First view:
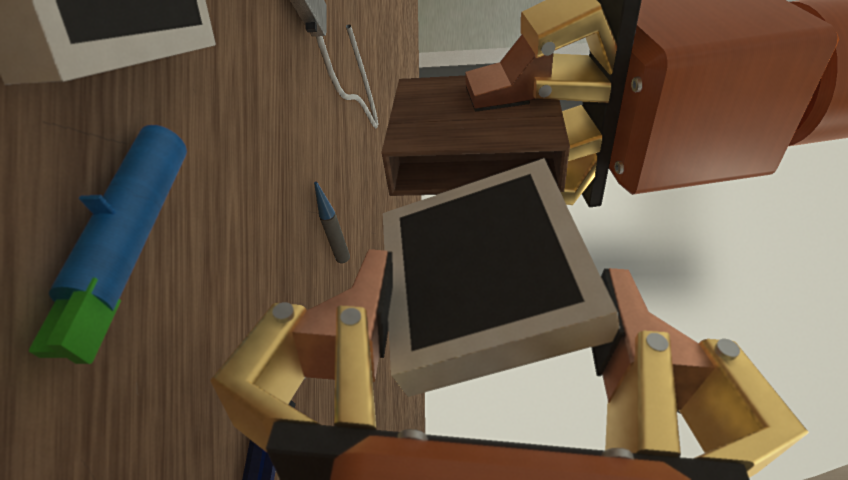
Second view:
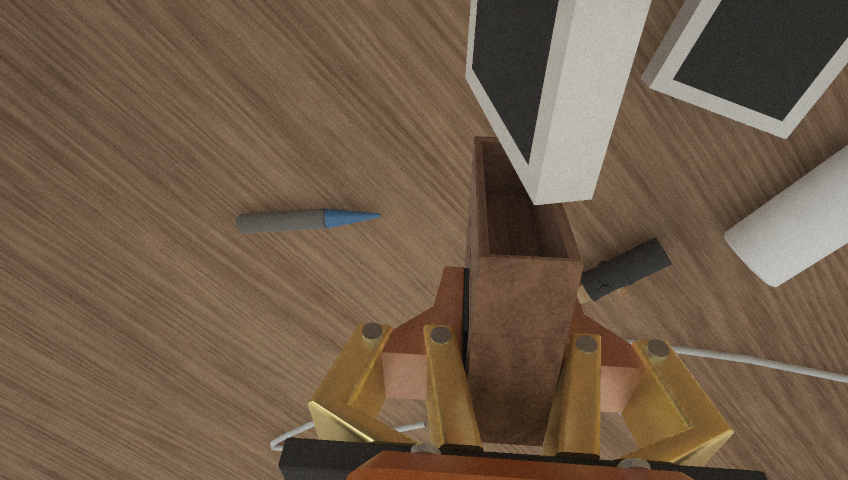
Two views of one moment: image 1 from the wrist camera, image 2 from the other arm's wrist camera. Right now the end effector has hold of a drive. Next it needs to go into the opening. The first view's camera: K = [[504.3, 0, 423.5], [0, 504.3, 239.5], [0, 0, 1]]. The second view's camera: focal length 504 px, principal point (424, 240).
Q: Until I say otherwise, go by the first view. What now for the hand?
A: Tilt the drive's tail end 9.9° left, pivoting on its leading end. Twist it 14.2° clockwise, as seen from its tail end. Move the drive 2.6 mm right. Then guide it straight in.
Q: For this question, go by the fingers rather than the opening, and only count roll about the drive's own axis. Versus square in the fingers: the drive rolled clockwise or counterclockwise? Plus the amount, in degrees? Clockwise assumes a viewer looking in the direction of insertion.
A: 21.6° counterclockwise
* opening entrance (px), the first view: (474, 173)
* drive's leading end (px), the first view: (466, 199)
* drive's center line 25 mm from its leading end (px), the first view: (479, 253)
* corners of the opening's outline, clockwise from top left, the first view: (388, 158), (562, 152), (558, 187), (394, 192)
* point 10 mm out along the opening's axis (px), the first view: (474, 191)
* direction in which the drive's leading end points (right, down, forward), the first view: [-0.09, -0.68, 0.73]
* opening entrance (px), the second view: (516, 184)
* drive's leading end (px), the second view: (517, 128)
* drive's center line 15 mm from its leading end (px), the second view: (528, 62)
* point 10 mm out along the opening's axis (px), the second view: (521, 143)
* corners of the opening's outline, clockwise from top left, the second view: (481, 138), (534, 140), (570, 255), (490, 251)
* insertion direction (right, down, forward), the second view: [-0.02, 0.84, 0.54]
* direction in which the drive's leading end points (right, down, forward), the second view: [-0.01, 0.74, 0.67]
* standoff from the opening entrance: 12.4 mm
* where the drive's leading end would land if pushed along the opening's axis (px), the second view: (511, 179)
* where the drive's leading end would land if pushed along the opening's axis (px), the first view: (466, 175)
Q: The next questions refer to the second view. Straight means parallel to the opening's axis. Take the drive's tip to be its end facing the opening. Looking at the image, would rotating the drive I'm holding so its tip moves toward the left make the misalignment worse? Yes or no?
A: Yes
